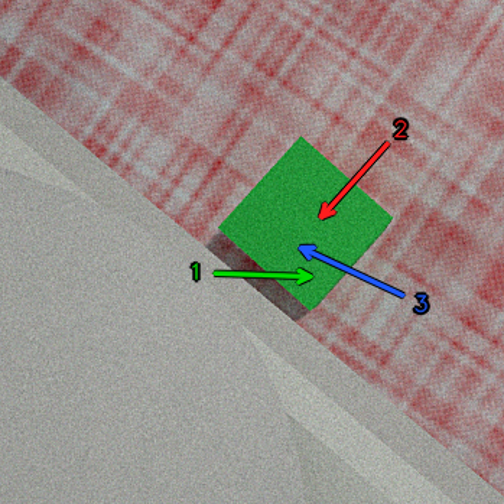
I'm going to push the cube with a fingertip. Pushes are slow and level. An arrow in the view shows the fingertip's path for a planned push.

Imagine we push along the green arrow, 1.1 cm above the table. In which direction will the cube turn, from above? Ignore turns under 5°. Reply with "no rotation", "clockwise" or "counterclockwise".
counterclockwise
